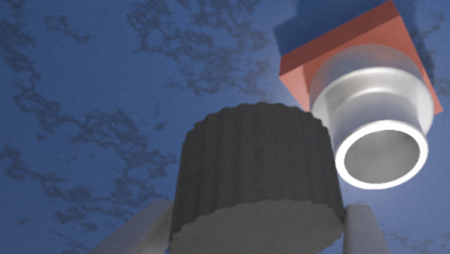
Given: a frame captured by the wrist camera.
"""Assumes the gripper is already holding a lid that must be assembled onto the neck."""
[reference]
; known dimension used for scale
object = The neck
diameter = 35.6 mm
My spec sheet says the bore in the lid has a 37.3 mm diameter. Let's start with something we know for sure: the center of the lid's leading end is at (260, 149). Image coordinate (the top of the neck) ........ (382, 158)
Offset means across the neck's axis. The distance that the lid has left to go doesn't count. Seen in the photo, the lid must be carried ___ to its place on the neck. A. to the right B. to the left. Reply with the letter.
A
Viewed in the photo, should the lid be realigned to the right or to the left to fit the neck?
Right
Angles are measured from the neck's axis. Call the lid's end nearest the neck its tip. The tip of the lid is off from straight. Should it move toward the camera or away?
away
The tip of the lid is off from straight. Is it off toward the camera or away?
toward
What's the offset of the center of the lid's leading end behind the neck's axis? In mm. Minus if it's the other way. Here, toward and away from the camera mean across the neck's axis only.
-20.6
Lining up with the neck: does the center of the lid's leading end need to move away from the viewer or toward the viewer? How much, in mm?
20.6 mm away
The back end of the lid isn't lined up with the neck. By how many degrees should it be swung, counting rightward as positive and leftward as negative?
-5°
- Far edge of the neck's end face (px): (380, 188)
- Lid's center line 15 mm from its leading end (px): (262, 194)
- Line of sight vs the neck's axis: 47 deg
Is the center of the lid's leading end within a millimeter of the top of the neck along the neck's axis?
No
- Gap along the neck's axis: 11.0 mm
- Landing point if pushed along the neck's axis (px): (263, 125)
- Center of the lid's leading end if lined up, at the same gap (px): (387, 181)
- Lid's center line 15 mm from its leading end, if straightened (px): (255, 188)
